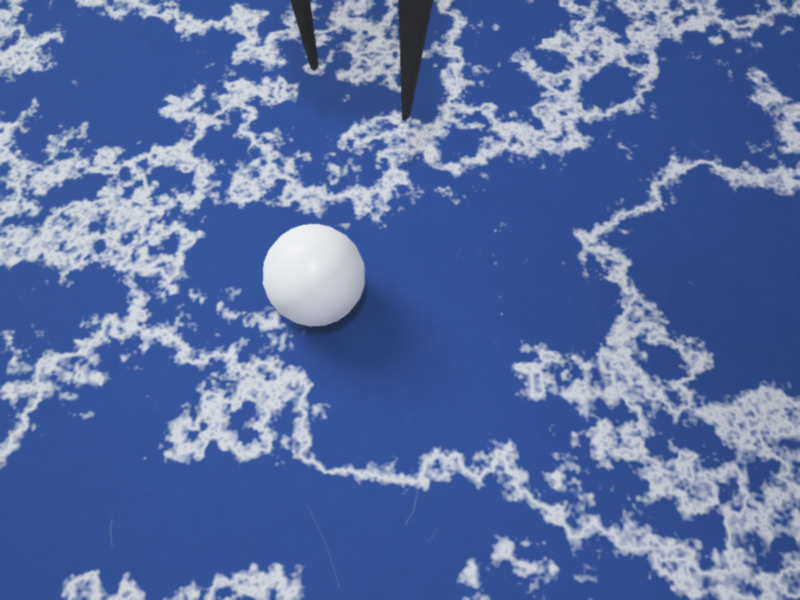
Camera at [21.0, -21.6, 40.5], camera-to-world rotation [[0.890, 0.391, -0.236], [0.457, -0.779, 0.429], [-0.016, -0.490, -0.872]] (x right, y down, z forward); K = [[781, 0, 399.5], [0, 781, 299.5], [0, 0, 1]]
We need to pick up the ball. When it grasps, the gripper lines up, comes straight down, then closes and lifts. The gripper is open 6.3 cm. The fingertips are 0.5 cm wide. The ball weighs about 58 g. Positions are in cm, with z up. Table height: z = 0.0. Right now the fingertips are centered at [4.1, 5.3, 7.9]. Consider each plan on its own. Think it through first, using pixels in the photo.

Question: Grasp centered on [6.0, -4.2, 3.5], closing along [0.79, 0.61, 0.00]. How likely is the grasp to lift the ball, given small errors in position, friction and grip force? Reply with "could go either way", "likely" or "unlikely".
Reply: Open fingertips: [256, 285] and [369, 267]
Their height above the table: 3.5 cm
Way in: clear.
The fingers overlap it by 2.2 cm from their tips.
Width at the pads: 5.4 cm
Once gripped, the pads press on it about 15° from head-on.
Weight: about 58 g
Center of mass: [314, 275], 0.5 cm horizontally from the middle of where it's gripped
The pads can hold that.
Answer: likely

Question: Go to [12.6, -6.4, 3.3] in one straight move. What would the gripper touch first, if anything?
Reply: Path of the gripper's tip: [359, 93] to [400, 357]
Height above the table: 7.9 cm to 3.3 cm
After 9.9 cm, a finger hits the ball at [335, 233].
Answer: The ball
